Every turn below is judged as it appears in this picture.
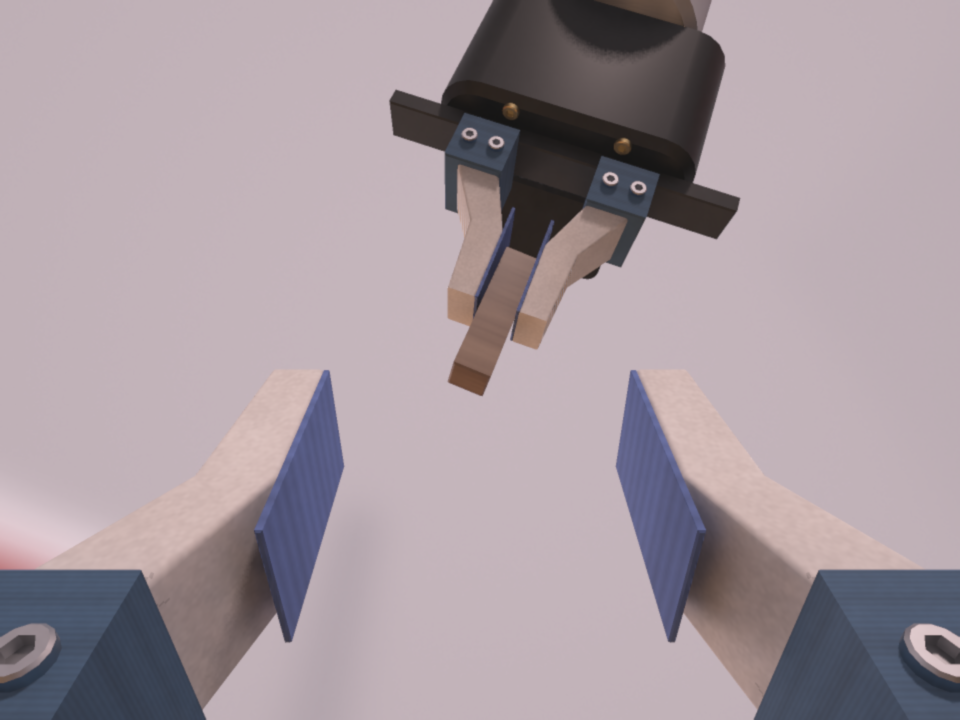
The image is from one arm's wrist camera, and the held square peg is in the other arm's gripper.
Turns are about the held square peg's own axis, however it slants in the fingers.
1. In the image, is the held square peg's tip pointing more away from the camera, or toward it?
toward
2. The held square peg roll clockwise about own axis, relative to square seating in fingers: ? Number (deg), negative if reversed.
4.9
